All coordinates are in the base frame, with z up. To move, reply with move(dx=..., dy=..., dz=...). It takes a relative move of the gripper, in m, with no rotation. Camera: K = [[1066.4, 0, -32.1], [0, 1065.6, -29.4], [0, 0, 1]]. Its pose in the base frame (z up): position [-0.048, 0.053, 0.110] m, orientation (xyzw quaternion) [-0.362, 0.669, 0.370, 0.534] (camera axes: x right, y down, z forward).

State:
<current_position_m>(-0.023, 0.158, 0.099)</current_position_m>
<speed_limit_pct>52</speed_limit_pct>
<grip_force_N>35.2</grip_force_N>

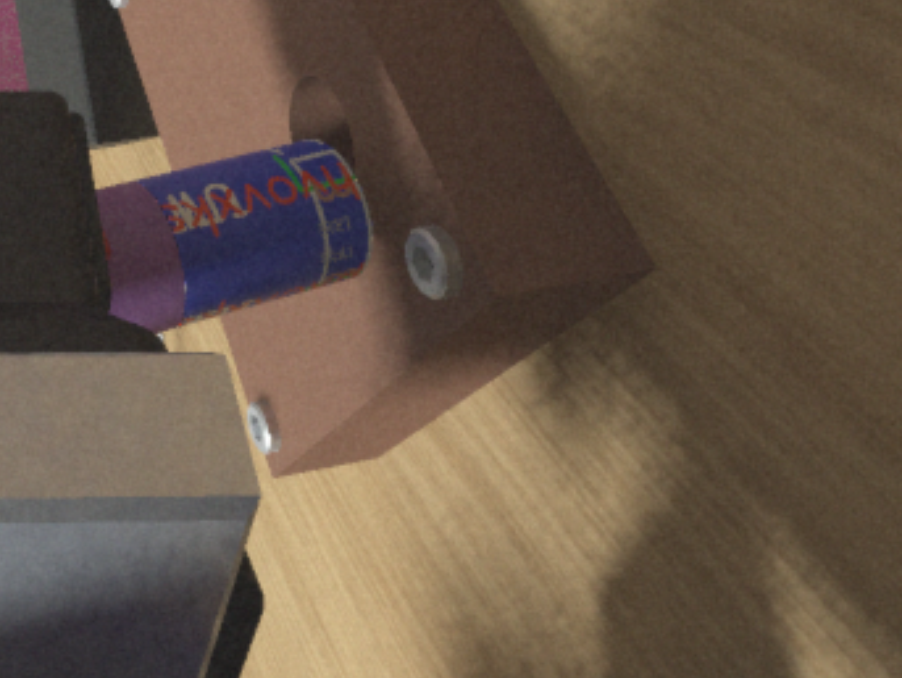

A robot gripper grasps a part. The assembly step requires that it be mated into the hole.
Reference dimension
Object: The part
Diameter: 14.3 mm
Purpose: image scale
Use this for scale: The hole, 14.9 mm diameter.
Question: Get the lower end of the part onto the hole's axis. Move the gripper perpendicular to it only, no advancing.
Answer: move(dx=0.009, dy=0.007, dz=0.000)

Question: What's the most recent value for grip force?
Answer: 35.2 N
